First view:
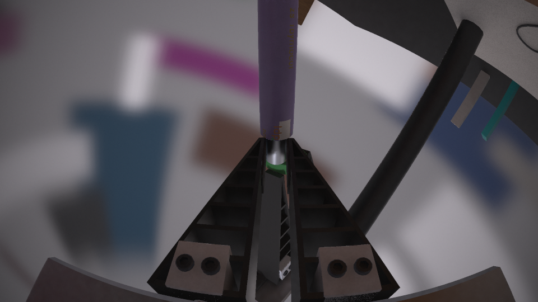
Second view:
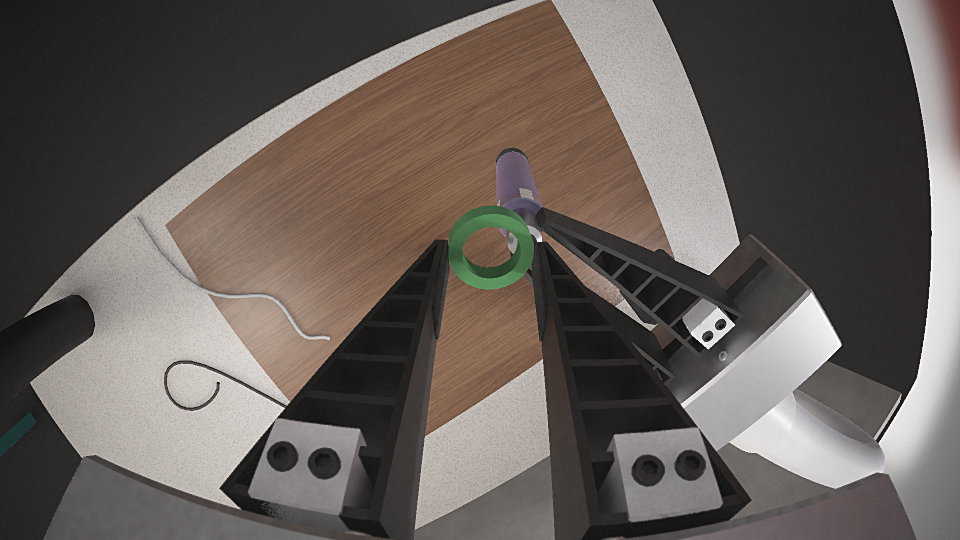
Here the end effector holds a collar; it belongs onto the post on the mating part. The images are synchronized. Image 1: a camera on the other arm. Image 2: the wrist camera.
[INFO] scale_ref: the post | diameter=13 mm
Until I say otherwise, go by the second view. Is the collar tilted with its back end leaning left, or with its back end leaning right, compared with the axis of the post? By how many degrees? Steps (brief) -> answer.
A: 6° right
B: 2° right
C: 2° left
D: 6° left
Leading end at (489, 243)
10 mm back along its center line: (492, 257)
If it were straight, that would be at (489, 255)
The difference has a component of 2.9 px right
At about 2.98 px/mm, that's 2.9 / 2.98 = 1.0 mm
Its back end leans asin(1.0 / 10) = 6° that way, so its leading end points left
Answer: A
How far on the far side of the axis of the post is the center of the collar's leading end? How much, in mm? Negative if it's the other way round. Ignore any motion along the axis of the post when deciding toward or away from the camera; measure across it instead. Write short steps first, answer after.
The second view: leading end at (489, 243), post at (525, 243)
The first view: leading end at (286, 153), post at (276, 161)
Let g be the gap along the axis, d the offset away from the second view's camera, and s the offset to the right in the second view
s ≈ -12.7 mm
In the second view it looks -2.1 mm out along the axis: 0.43 g + 0.9 d + 0.09 s = -2.1
In the first view it looks -5.2 mm out along the axis: 0.79 g + 0.41 d + 0.45 s = -5.2
Solving: g = 1.6 mm, d = -1.8 mm
Answer: -1.8
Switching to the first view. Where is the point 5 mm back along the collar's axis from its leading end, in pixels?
(285, 159)
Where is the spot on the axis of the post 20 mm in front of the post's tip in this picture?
(275, 182)
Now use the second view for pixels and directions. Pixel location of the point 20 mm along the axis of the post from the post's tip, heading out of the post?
(529, 270)
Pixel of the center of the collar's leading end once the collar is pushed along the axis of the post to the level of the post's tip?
(489, 241)
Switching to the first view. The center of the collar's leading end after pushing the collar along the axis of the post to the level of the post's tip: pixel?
(286, 151)
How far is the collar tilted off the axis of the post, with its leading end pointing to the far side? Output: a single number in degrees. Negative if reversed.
6
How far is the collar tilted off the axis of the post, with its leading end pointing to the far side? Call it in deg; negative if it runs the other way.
6
